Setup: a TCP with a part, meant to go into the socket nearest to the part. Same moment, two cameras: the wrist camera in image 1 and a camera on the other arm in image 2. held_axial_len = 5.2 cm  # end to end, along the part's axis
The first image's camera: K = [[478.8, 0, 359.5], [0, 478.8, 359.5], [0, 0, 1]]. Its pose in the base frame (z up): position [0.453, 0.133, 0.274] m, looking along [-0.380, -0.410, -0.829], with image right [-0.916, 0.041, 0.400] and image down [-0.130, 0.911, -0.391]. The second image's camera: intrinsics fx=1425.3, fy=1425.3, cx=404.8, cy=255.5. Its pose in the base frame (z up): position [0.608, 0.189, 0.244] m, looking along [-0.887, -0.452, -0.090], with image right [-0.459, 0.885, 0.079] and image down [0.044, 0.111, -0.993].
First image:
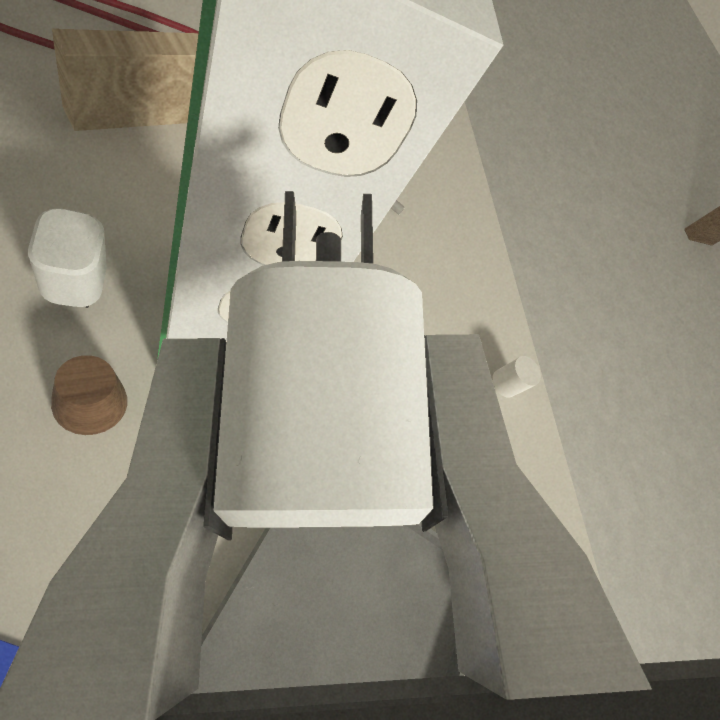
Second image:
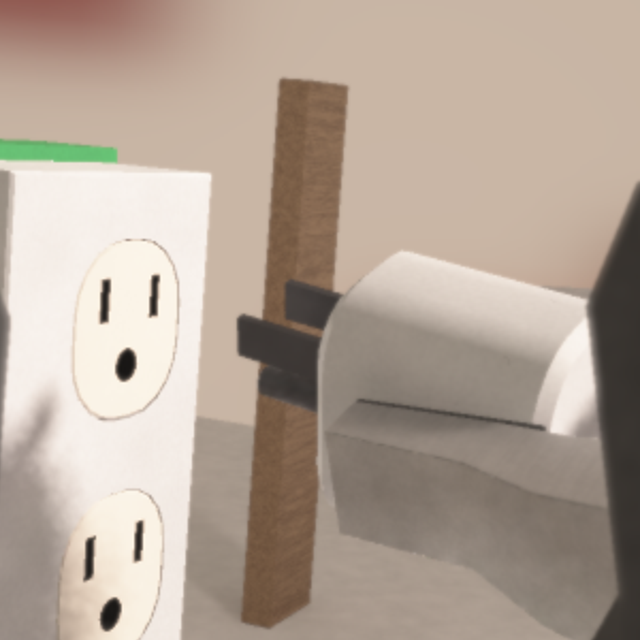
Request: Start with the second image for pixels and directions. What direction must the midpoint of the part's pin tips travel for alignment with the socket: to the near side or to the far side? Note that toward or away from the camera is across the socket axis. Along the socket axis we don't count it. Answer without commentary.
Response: far side
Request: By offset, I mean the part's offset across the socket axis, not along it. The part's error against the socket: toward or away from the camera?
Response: Toward
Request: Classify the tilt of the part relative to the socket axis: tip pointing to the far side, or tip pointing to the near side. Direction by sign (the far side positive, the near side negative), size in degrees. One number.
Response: -3
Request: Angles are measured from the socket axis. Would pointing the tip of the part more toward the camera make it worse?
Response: Yes
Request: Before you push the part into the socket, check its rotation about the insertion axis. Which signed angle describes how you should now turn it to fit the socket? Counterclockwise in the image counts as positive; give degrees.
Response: -20°
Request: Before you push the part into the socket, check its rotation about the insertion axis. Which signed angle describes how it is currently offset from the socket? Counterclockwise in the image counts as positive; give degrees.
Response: +20°
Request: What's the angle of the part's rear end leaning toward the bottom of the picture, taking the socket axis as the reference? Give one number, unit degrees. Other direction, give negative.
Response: 7
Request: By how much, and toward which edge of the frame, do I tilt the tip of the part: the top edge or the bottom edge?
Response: 7° toward the bottom edge
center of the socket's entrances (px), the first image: (346, 122)
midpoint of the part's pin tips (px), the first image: (328, 219)
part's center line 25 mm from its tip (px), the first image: (327, 352)
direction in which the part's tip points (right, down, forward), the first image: [-0.01, -0.96, 0.29]
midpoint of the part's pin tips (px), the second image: (263, 345)
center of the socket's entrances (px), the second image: (128, 329)
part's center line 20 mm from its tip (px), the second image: (378, 382)
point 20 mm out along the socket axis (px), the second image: (230, 346)
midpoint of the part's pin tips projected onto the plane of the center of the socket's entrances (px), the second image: (108, 319)
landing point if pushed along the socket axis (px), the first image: (326, 105)
